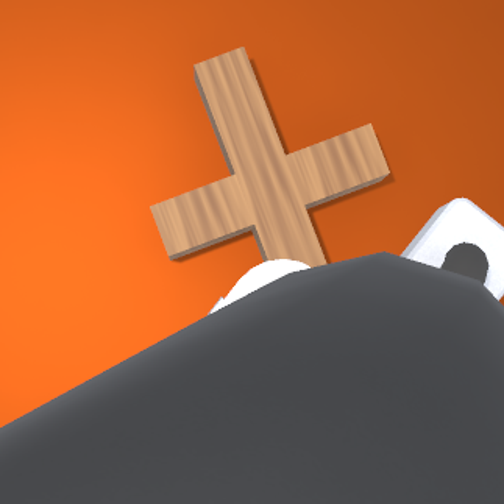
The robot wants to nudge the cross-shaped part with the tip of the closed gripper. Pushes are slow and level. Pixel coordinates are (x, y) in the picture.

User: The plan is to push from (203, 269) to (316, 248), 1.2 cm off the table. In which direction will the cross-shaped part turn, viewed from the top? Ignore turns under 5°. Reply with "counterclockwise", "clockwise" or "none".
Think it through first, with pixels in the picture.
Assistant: In the picture, it goes mostly right.
The center of mass is at (268, 193).
The push's line passes below the center of mass.
Pushing right, below the center of mass, turns it counterclockwise.
Answer: counterclockwise
